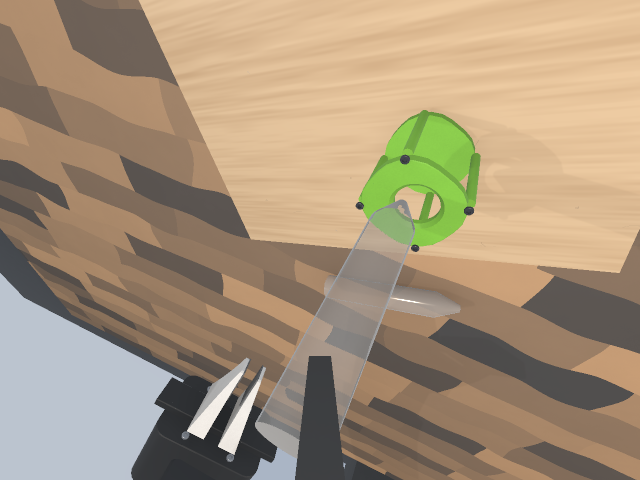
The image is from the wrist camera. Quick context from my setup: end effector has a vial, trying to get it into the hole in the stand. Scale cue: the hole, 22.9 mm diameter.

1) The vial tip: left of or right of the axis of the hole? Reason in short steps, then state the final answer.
Tip at (402, 204), hole at (415, 207)
Gap along the axis ≈ 0.3 mm
Pushed straight in, it lands at (402, 203)
Its miss has a component of 13.9 px left
Scale that way ≈ 2.07 px/mm
Offset = 13.9 / 2.07 = 6.7 mm
=> left
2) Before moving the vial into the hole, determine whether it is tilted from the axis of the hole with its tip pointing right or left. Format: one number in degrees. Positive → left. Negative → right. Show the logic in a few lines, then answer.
Tip at (402, 204)
50 mm back along its center line: (369, 273)
If it were straight, that would be at (375, 275)
The difference has a component of 6.3 px left
At about 2.57 px/mm, that's 6.3 / 2.57 = 2.5 mm
Its back end leans asin(2.5 / 50) = 3° that way, so its tip points right
=> -3
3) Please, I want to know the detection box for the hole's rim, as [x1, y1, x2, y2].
[392, 187, 440, 225]
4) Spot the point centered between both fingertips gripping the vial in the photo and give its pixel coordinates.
(320, 378)
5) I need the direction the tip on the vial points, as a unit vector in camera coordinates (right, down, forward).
[0.42, -0.63, 0.65]
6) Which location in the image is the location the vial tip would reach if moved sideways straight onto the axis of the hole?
(415, 207)
